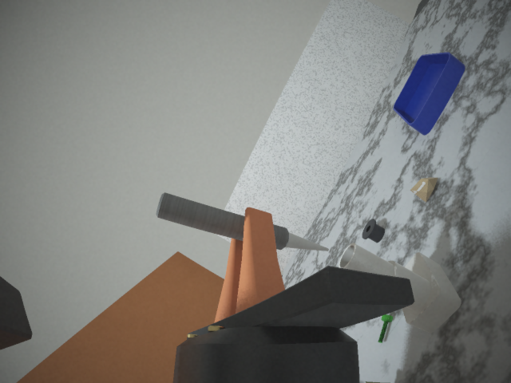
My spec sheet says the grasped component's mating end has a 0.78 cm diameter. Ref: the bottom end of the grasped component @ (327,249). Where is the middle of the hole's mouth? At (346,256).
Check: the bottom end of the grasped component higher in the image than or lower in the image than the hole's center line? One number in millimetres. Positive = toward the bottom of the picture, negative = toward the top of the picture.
+1.6
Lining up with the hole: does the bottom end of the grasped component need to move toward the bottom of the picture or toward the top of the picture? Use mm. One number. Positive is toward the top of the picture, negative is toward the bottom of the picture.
+1.6
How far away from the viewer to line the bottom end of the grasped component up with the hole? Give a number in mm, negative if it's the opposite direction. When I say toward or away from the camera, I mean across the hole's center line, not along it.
+1.4
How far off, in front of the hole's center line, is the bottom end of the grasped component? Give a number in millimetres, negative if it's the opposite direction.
+1.4
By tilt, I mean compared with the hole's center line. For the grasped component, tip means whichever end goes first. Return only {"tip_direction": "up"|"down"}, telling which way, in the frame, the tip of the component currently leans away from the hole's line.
{"tip_direction": "up"}
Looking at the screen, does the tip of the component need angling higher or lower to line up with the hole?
Lower
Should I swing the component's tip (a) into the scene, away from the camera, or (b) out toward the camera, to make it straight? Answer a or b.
b
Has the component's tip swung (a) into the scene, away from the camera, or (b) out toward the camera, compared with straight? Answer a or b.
a
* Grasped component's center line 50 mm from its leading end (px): (238,227)
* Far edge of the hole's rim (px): (343,254)
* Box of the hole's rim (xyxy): [339, 245, 354, 267]
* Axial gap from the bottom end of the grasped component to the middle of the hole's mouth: 11.9 mm
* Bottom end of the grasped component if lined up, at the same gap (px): (328,246)
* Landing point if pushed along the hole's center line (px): (346,259)
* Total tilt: 25.4 degrees
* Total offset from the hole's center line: 2.1 mm
